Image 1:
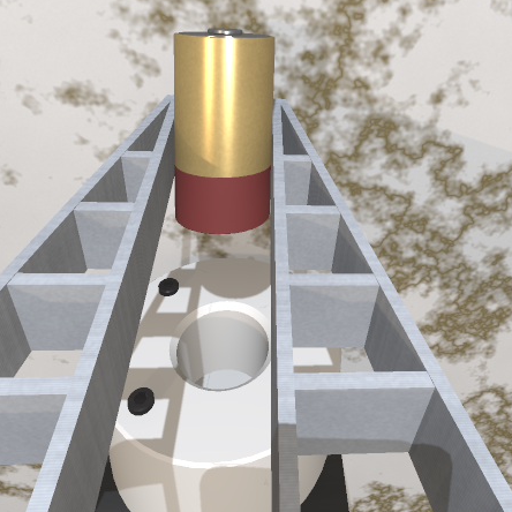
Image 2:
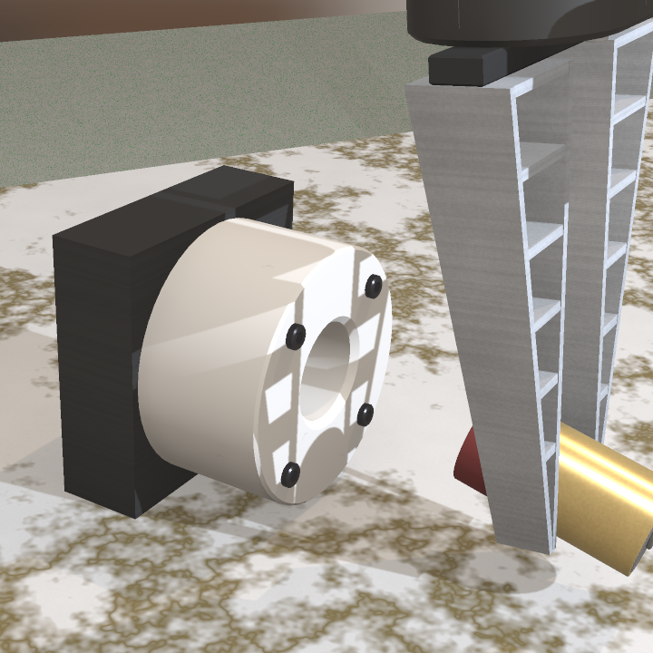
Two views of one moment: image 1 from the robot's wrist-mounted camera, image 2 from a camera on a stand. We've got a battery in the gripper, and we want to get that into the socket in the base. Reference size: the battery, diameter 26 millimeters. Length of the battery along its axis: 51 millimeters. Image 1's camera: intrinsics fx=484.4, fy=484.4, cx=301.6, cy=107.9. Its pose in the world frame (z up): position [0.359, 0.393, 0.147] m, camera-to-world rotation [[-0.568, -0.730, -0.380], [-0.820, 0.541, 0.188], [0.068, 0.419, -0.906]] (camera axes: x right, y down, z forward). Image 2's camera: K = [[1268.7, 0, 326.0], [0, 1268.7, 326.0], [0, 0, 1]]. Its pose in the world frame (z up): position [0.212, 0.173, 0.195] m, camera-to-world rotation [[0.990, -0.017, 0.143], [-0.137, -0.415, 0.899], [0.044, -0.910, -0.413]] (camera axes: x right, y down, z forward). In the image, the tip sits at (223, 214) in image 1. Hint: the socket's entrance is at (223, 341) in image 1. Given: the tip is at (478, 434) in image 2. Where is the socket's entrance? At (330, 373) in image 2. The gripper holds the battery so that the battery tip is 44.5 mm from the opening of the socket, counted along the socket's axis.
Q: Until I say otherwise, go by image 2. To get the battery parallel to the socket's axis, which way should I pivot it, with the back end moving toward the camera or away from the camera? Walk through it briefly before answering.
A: If it were straight, the battery would be seen about 71° from end-on
It's seen about 79° from end-on
Its back end leans 79 - 71 = 8° away from the camera, so its tip points toward the camera
Final answer: toward
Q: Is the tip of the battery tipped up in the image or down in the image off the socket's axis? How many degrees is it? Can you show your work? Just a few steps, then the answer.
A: Tip at (478, 434)
30 mm back along its center line: (581, 491)
If it were straight, that would be at (588, 468)
The difference has a component of 24.1 px down in the image
At about 4.0 px/mm, that's 24.1 / 4.0 = 6.0 mm
Its back end leans asin(6.0 / 30) = 12° that way, so its tip points up in the image
Final answer: 12° up
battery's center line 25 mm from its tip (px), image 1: (224, 127)
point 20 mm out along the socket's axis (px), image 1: (223, 293)
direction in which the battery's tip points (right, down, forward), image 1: [-0.04, 0.98, 0.19]
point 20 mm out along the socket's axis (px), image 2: (395, 392)
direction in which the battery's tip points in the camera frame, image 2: [-0.83, -0.45, 0.33]
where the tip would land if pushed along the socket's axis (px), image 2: (330, 388)
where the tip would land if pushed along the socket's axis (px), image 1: (223, 328)
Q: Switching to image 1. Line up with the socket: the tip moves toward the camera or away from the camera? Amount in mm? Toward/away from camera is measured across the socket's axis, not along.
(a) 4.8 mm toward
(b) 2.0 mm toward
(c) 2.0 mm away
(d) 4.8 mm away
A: a
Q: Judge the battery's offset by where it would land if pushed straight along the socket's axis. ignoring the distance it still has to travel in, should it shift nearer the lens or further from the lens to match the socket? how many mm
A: nearer the lens, 4.8 mm
